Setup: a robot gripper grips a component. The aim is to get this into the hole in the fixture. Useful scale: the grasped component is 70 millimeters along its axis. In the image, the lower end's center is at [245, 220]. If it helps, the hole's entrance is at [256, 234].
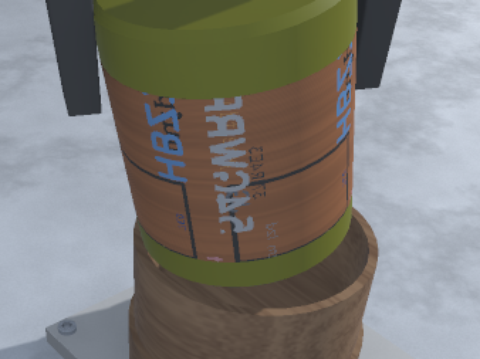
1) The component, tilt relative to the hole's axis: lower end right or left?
Right
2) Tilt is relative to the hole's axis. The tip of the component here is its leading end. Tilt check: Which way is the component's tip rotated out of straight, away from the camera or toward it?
The tip is rotated 5° away from the camera.
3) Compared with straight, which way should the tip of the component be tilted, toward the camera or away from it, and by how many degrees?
Toward the camera, 5°
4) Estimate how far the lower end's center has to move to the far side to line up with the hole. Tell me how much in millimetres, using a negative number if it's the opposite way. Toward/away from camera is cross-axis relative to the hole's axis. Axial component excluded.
4
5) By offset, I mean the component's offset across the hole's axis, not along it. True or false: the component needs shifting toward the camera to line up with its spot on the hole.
False
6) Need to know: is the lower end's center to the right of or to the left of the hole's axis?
Left
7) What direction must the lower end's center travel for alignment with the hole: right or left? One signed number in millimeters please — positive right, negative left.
4
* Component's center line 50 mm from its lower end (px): [228, 58]
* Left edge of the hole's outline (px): [144, 222]
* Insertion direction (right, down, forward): [-0.06, 0.73, 0.68]
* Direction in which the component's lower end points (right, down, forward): [0.12, 0.68, 0.73]
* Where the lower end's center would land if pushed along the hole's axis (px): [242, 240]
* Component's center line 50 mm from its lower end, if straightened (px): [263, 51]
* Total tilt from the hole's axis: 11°
